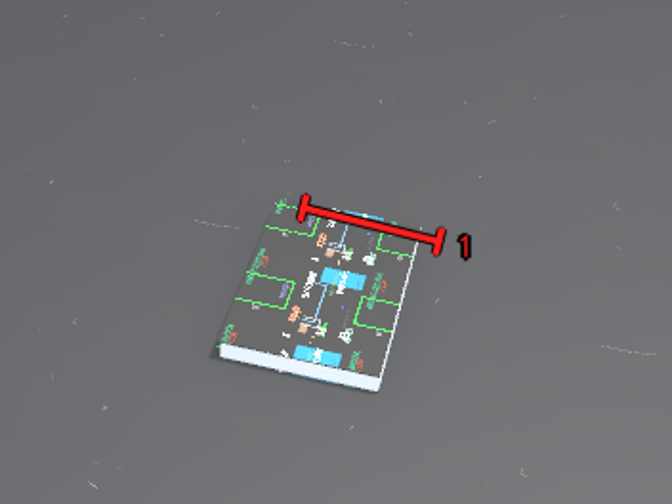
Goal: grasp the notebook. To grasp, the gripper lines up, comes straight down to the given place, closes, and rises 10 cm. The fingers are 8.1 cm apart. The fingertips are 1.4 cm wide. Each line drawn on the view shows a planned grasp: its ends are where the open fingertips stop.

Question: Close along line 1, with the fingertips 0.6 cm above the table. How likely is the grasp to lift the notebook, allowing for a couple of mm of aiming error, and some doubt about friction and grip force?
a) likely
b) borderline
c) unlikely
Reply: c
